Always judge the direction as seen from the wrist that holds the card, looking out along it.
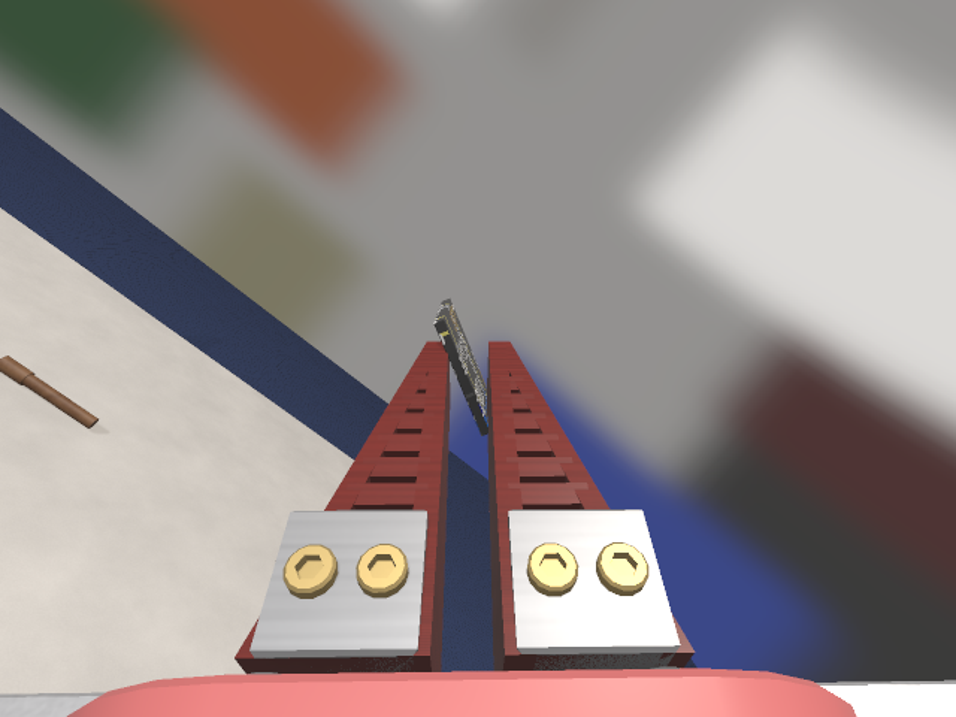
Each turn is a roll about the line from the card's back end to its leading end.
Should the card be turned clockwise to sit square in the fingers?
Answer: yes
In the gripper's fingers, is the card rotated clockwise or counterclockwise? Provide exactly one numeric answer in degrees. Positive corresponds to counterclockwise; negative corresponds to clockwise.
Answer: 22.2
